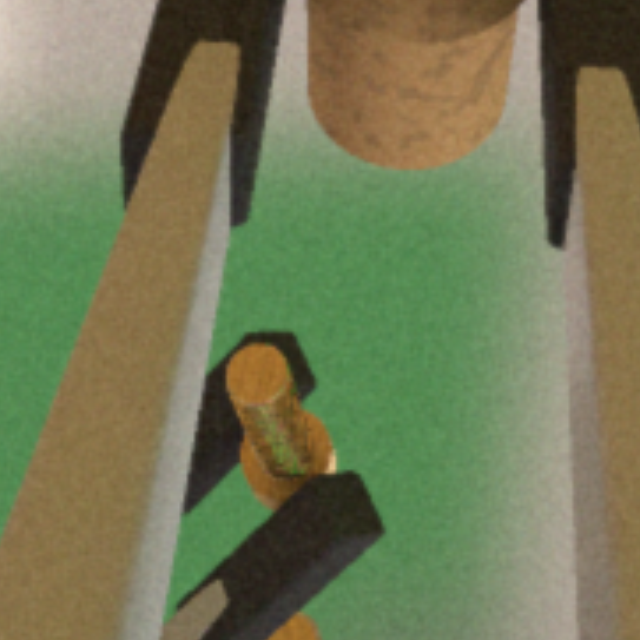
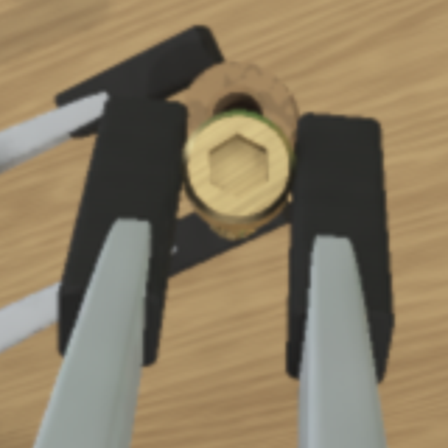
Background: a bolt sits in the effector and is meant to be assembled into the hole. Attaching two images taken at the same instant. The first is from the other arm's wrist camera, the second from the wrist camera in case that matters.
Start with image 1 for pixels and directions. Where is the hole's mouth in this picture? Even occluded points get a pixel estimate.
(407, 84)
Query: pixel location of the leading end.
(257, 373)
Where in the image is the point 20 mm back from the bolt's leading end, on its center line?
(277, 429)
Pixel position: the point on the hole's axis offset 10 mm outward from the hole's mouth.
(403, 140)
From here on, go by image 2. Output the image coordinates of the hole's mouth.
(237, 116)
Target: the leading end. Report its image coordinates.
(234, 210)
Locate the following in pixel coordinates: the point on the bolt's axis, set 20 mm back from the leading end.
(236, 188)
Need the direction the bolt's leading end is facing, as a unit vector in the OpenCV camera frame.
[-0.03, 0.23, 0.97]
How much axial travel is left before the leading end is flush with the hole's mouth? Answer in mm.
54.5 mm
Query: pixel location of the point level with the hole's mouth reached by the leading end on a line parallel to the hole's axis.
(247, 211)
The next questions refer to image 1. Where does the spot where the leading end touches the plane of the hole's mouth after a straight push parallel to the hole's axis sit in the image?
(241, 118)
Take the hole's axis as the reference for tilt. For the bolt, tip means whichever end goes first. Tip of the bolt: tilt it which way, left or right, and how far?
6° to the right
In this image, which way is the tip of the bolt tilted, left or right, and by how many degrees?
Left, 6 degrees
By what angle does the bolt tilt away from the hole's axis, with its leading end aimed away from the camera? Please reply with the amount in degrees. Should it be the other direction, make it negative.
-5
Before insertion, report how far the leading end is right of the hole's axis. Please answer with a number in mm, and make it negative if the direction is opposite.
-16.2
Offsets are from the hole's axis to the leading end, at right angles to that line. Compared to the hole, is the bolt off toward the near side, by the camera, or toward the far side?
Toward the near side, 3.9 mm.
